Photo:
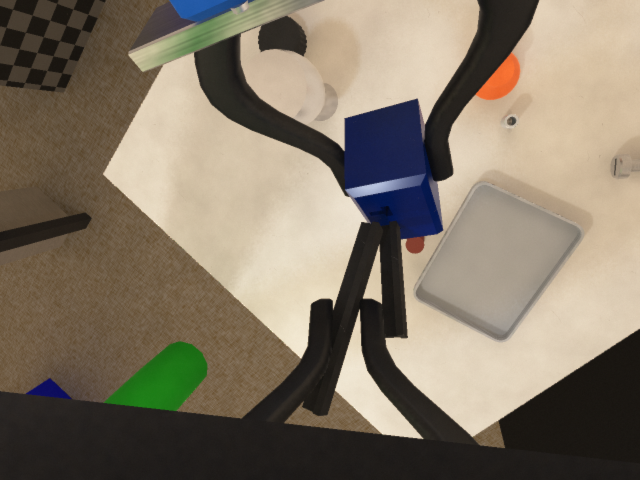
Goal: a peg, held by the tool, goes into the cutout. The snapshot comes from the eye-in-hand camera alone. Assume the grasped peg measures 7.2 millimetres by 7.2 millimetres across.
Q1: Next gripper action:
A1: Tilt the peg's tail end 18° right and 6° towards the camera, pivoting on its tip. Turn it 3° counterclockwise, as seen from its tail end. Move the peg 3.2 mm right and 1.2 mm towards the camera. Then guide it straight in.

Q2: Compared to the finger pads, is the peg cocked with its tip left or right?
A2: Right

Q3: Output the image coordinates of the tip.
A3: [371, 224]

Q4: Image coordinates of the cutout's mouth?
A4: [380, 212]

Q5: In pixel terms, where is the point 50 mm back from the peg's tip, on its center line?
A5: [328, 364]

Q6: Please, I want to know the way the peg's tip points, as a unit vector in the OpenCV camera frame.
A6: [0.32, -0.92, 0.25]

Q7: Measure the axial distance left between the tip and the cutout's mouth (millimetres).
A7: 4.0 mm

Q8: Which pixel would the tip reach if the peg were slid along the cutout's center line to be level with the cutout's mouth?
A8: [371, 214]
